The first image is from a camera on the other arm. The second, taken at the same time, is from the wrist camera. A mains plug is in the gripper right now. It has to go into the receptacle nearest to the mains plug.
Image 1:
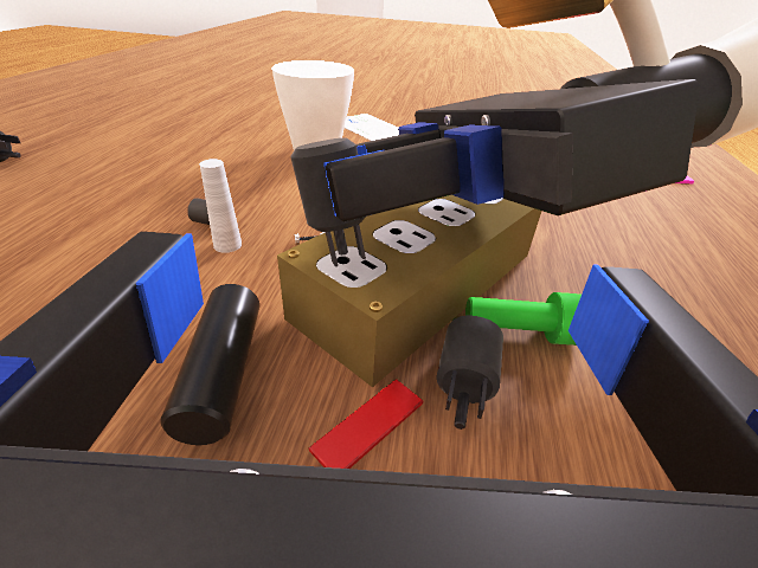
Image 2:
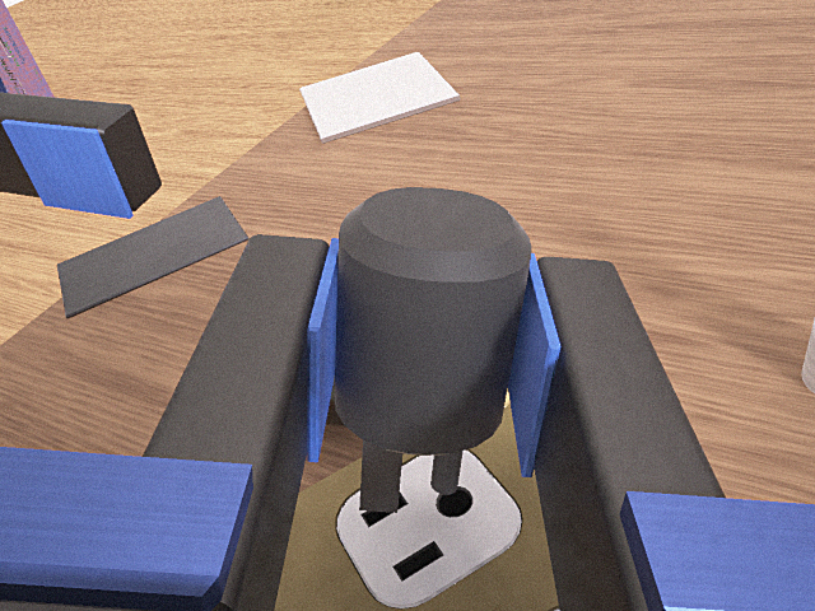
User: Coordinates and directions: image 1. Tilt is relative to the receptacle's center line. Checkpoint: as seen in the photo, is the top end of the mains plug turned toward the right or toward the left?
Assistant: left
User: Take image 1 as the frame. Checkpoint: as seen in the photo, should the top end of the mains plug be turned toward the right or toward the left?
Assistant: right
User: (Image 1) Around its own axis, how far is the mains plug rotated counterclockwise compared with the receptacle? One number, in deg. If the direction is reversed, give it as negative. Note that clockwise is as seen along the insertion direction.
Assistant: -29
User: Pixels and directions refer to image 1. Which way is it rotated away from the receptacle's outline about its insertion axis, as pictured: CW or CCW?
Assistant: CW
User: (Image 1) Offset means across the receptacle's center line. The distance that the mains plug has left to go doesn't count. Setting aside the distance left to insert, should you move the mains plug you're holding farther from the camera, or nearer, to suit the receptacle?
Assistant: Farther
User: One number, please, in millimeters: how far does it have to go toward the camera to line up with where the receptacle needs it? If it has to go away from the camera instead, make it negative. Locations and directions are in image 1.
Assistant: -2.4 mm
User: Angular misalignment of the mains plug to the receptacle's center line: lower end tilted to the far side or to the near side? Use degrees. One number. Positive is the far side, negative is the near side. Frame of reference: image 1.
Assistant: -14
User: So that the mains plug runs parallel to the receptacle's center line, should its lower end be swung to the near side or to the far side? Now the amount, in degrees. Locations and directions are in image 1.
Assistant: Far side, 14°
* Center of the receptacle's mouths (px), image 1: (351, 265)
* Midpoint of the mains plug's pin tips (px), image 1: (346, 257)
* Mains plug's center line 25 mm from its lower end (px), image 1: (334, 204)
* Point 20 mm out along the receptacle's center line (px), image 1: (352, 228)
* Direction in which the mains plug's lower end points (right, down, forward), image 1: [0.17, 0.89, 0.42]
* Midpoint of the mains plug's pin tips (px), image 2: (410, 484)
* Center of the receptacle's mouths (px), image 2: (426, 518)
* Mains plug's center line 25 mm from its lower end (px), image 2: (422, 366)
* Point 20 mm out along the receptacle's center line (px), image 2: (401, 444)
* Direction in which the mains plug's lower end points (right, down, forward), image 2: [-0.07, 0.86, 0.51]
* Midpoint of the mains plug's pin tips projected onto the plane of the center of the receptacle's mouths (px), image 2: (417, 505)
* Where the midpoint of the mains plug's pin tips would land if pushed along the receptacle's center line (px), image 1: (346, 268)
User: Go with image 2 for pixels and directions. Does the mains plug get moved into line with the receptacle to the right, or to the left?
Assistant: right
